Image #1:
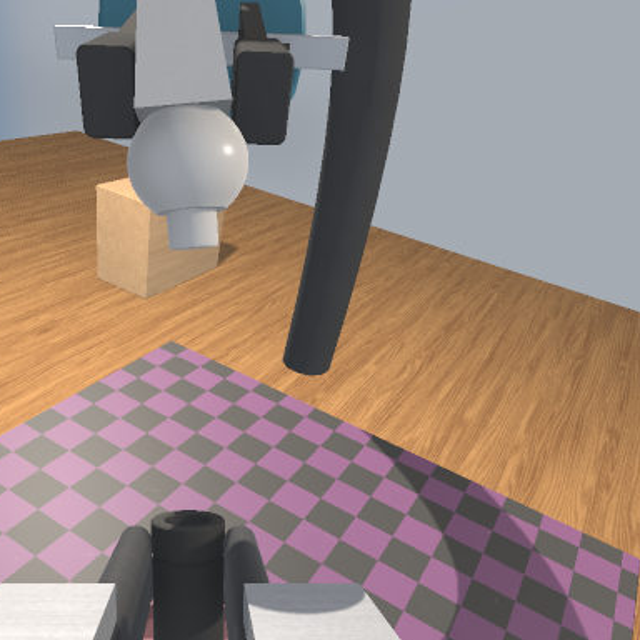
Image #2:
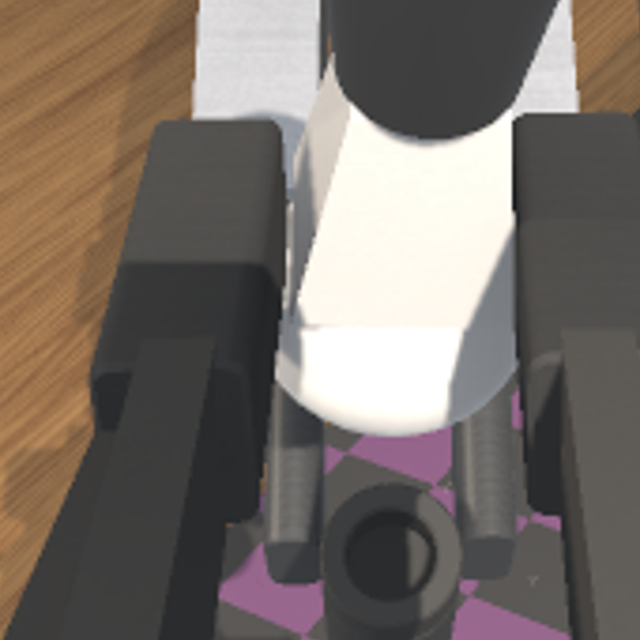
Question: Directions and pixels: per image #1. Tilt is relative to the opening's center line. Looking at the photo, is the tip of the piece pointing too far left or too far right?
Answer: It's pointing too far right.
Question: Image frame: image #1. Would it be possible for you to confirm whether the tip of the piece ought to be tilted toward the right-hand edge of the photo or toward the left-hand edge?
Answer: It ought to be tilted toward the left-hand edge.
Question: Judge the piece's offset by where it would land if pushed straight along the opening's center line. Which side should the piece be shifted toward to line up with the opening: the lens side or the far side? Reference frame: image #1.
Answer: the lens side
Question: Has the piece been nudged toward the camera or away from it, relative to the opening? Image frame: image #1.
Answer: Away from it
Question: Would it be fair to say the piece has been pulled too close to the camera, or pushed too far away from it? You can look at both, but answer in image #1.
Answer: pushed
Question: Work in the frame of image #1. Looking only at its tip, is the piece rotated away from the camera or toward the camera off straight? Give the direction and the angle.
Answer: Away from the camera, 9°
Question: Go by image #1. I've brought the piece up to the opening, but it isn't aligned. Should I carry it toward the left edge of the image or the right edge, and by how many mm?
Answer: The left edge, 1.7 mm
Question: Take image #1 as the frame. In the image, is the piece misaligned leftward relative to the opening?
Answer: No
